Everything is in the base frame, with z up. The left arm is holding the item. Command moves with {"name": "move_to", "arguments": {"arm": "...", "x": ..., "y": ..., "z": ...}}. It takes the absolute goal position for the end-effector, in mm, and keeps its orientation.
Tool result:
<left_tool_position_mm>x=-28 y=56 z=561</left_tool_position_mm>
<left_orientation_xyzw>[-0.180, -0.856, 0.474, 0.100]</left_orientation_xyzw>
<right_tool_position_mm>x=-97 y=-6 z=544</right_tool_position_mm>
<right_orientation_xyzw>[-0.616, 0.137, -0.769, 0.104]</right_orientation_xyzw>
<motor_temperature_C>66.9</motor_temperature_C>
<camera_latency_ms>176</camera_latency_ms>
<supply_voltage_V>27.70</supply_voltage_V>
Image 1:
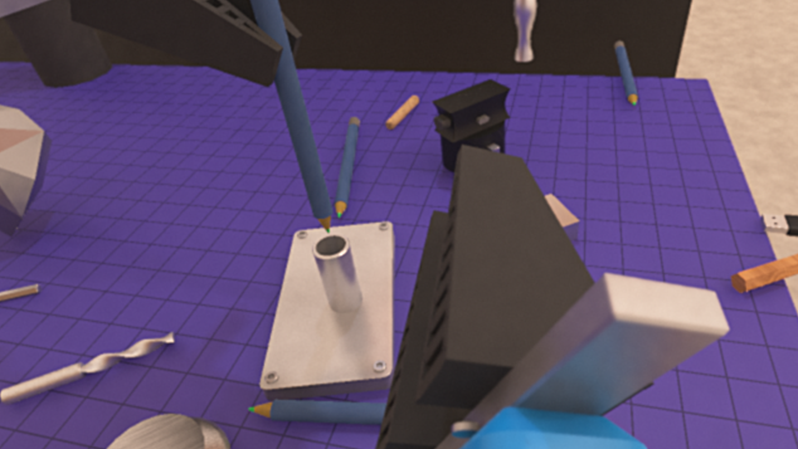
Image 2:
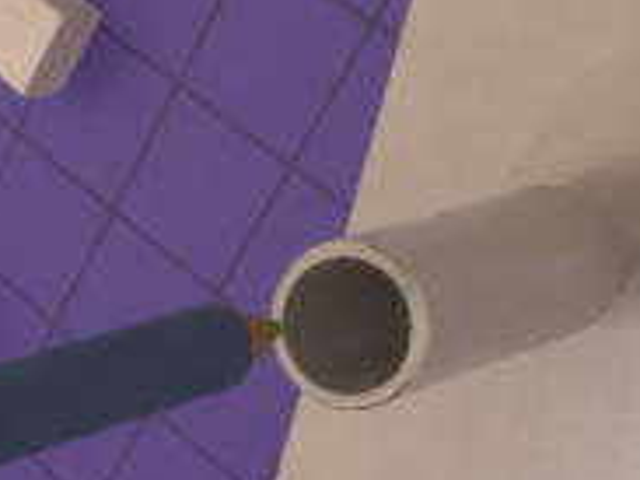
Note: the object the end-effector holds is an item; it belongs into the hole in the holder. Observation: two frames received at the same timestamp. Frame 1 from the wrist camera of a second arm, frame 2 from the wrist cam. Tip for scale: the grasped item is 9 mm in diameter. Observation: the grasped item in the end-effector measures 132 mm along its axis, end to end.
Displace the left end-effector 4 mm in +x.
{"name": "move_to", "arguments": {"arm": "left", "x": -24, "y": 56, "z": 561}}
